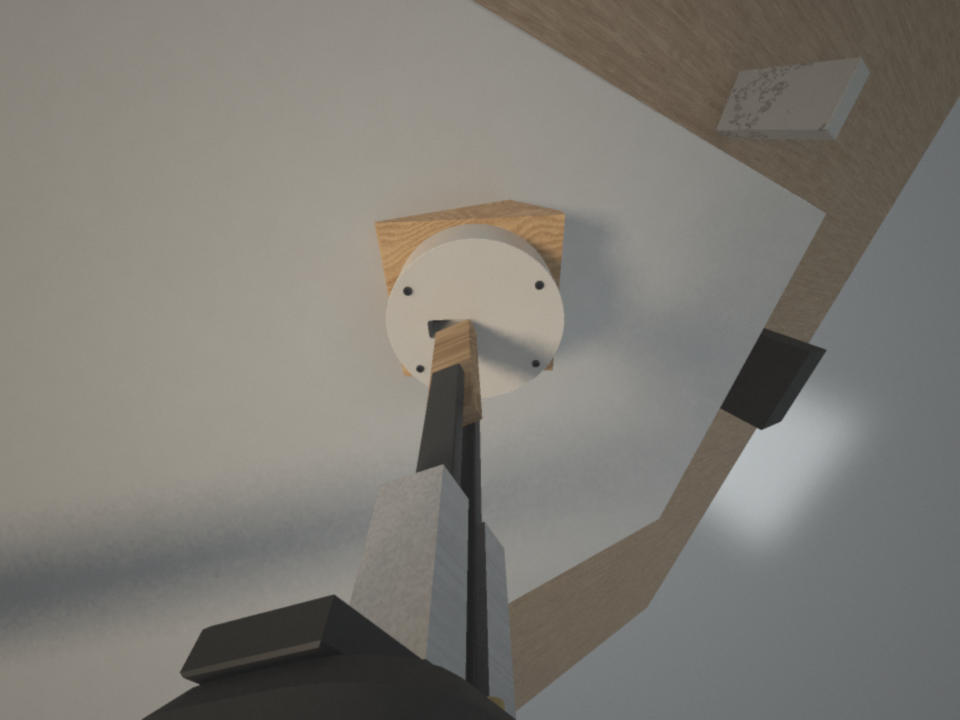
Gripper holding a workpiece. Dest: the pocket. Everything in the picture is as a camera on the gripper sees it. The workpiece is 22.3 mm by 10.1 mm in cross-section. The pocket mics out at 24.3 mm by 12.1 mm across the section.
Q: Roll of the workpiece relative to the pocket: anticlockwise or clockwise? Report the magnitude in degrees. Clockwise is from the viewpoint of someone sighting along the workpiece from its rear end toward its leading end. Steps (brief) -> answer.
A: Across its leading end, its midline runs from (438, 339) to (473, 325)
Matched to the pocket, that would run from (436, 333) to (474, 331)
So it's rolled about 21° anticlockwise
Final answer: Anticlockwise, 21°

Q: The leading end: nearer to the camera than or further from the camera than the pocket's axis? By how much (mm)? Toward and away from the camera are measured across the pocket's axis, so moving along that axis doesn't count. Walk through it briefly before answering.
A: Leading end at (455, 332), pocket at (448, 328)
Gap along the axis ≈ 0.6 mm
Pushed straight in, it lands at (455, 332)
Its miss has a component of 2.4 px further from the camera
Scale that way ≈ 1.51 px/mm
Offset = 2.4 / 1.51 = 1.6 mm
Final answer: Further, 1.6 mm

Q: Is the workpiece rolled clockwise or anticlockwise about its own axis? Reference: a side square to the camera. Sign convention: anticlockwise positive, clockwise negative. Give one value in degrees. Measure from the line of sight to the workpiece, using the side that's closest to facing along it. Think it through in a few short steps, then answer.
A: Across its leading end, its midline runs from (438, 339) to (473, 325)
Square to the camera, that would run from (436, 331) to (474, 333)
So it's rolled about 27° anticlockwise
Final answer: 27

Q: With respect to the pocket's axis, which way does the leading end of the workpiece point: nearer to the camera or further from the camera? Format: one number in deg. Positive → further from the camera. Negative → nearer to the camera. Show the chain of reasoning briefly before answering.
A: If it were straight, the workpiece would be seen about 29° from end-on
It's seen about 27° from end-on
Its rear end leans 29 - 27 = 2° nearer to the camera, so its leading end points further from the camera
Final answer: 2

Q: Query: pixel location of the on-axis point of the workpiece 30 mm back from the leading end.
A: (455, 359)

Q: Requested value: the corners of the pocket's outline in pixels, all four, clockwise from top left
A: (426, 320), (469, 318), (470, 337), (429, 338)

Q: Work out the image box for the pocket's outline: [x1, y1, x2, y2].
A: [426, 318, 470, 338]

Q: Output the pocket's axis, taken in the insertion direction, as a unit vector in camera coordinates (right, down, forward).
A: [-0.02, -0.55, 0.83]

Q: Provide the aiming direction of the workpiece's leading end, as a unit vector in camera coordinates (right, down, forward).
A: [-0.05, -0.53, 0.85]

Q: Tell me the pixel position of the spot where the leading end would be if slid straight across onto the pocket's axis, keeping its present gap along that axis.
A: (448, 329)
